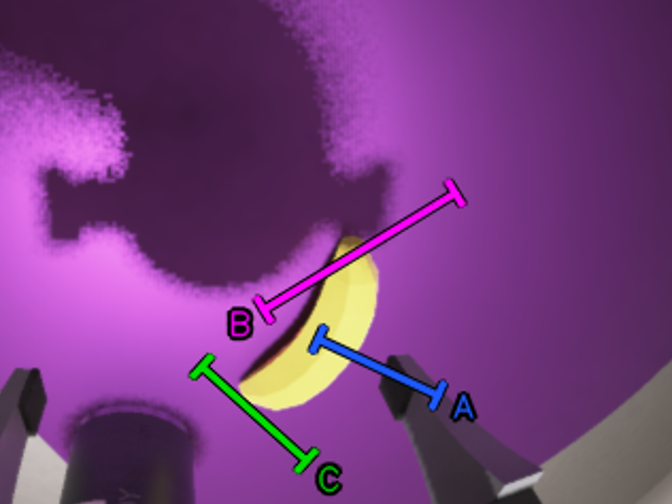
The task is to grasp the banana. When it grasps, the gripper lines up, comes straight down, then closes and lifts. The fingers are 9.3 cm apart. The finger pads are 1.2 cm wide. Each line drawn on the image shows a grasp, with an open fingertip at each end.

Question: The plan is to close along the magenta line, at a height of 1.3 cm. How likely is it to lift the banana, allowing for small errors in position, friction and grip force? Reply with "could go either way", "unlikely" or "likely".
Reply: unlikely
